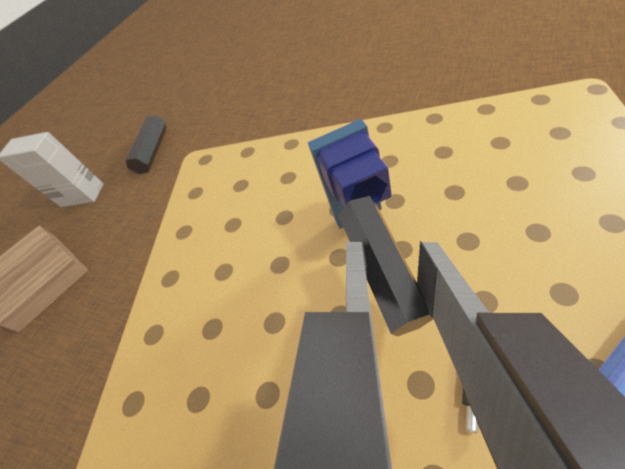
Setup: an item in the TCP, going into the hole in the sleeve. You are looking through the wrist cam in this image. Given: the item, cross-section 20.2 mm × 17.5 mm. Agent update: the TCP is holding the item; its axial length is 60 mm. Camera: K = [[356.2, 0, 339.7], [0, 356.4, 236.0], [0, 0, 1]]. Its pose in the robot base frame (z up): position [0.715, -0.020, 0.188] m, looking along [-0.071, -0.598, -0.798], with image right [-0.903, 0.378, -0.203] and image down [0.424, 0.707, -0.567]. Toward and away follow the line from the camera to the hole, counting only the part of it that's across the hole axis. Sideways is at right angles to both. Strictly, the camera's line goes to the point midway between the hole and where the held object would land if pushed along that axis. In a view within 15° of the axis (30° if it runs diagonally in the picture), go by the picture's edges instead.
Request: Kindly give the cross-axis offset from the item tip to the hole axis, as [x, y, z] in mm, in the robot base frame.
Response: [-9.5, 0.0, -1.9]
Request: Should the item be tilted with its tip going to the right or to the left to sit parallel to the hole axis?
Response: left
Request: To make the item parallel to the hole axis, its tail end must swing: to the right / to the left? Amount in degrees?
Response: 5° right
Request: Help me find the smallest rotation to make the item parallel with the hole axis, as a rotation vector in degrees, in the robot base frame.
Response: [8, 0, 4]
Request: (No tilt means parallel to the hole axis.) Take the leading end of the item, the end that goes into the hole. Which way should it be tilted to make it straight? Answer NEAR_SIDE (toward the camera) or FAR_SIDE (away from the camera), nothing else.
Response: FAR_SIDE
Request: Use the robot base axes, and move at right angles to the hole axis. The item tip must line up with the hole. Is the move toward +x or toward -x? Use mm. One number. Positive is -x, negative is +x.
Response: 9.5
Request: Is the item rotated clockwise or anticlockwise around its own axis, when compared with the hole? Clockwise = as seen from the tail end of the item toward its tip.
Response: clockwise
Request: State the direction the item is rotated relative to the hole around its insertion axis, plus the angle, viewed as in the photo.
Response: clockwise, 14°
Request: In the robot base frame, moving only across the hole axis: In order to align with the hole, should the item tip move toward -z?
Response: yes
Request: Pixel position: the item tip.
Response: (357, 209)
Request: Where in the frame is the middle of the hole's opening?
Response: (368, 193)
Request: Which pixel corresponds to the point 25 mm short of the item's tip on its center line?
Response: (378, 252)
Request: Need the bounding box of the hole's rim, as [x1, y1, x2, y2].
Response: [349, 176, 386, 208]
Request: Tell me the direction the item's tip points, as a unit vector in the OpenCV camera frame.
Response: [-0.35, -0.80, 0.48]
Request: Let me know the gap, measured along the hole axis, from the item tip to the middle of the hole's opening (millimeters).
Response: 8.5
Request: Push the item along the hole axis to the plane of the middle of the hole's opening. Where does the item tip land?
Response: (350, 198)
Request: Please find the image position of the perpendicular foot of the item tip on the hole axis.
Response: (375, 204)
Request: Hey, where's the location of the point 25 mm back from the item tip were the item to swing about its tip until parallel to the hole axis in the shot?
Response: (380, 247)
